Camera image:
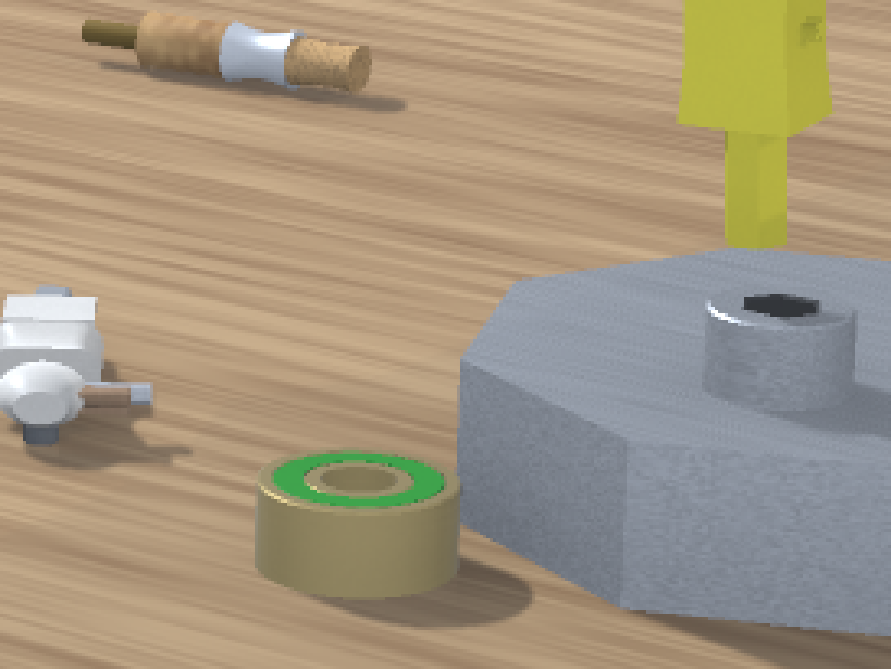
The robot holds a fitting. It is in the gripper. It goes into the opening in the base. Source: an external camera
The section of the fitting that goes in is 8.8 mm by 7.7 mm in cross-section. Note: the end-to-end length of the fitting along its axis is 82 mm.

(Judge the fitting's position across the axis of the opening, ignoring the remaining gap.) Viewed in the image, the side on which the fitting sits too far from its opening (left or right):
Left
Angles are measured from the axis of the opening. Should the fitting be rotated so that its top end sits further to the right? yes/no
yes
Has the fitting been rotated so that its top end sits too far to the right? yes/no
no
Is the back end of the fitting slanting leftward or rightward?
It slants leftward.
